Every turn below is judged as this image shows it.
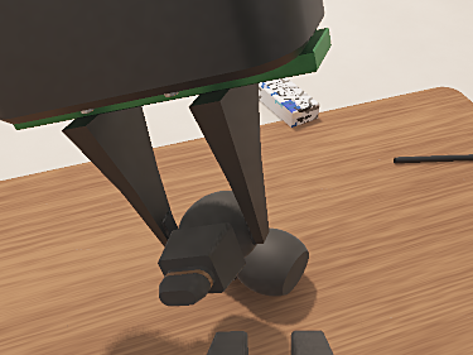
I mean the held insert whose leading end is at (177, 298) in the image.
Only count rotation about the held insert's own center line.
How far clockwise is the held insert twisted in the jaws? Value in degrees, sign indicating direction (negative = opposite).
-3.3
